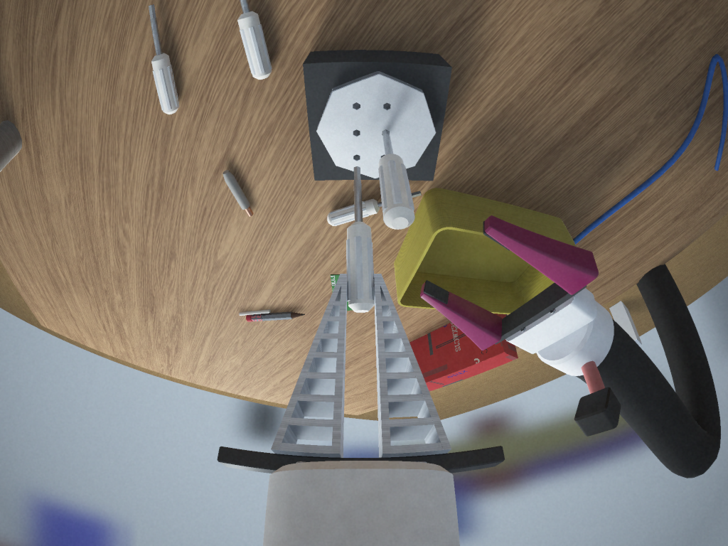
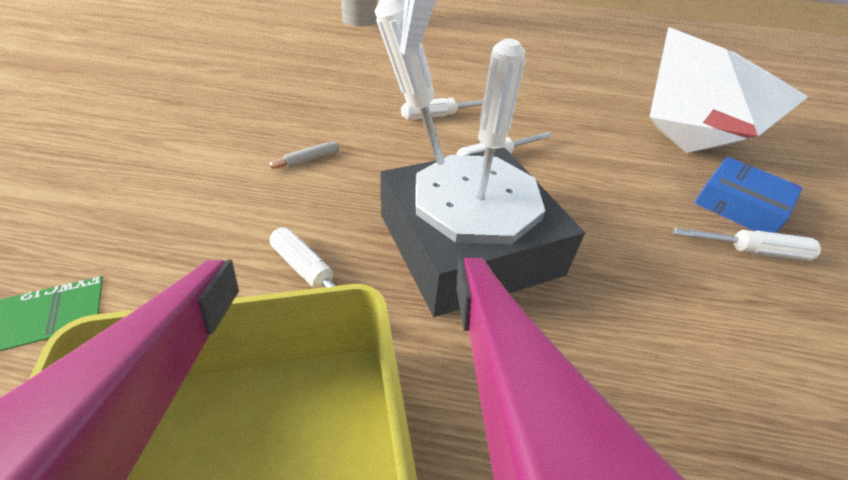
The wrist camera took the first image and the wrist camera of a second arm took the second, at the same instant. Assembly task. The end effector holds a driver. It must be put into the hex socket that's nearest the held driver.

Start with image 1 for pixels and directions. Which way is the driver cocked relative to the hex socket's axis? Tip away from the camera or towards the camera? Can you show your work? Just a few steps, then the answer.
If it were straight, the driver would be seen about 33° from end-on
It's seen about 54° from end-on
Its tail end leans 54 - 33 = 21° away from the camera, so its tip points towards the camera
So: towards

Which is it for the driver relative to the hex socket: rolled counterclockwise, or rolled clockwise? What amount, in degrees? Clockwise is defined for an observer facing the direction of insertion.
Hard to tell from this view: somewhere between 23 degrees clockwise and 10 degrees counterclockwise. I'd look again from closer, or from another side.

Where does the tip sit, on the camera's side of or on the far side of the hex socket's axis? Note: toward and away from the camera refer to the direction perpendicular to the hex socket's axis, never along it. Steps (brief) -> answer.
Image 1: tip at (356, 168), hex socket at (356, 157)
Image 2: tip at (441, 162), hex socket at (436, 184)
Let g be the gap along the axis, d the offset away from image 1's camera, and s the offset to the right in image 1
s ≈ 0.0 mm
In image 1 it looks 6.1 mm out along the axis: 0.52 g + 0.85 d = 6.1
In image 2 it looks 11.4 mm out along the axis: 0.8 g - 0.28 d - 0.54 s = 11.4
Solving: g = 13.8 mm, d = -1.3 mm
So: camera's side

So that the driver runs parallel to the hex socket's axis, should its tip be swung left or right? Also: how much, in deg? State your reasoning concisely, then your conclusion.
Tip at (356, 168)
50 mm back along its center line: (359, 246)
If it were straight, that would be at (357, 226)
The difference has a component of 2.1 px right
At about 2.03 px/mm, that's 2.1 / 2.03 = 1.0 mm
Its tail end leans asin(1.0 / 50) = 1° that way, so its tip points left
So: right, 1 degree

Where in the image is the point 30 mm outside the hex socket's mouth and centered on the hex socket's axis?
(357, 186)

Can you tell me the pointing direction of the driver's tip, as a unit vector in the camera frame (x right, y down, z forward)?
[-0.03, -0.95, 0.31]

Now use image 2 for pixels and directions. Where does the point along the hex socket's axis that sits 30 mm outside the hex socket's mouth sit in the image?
(441, 135)

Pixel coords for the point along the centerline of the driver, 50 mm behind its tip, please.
(414, 78)

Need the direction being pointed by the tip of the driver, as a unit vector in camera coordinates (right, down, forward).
[0.25, 0.57, 0.78]

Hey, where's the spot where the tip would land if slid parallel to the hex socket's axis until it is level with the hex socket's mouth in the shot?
(439, 184)

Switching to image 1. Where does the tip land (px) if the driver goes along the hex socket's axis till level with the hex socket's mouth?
(356, 155)

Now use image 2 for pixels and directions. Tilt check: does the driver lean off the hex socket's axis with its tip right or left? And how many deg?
right, 17 degrees
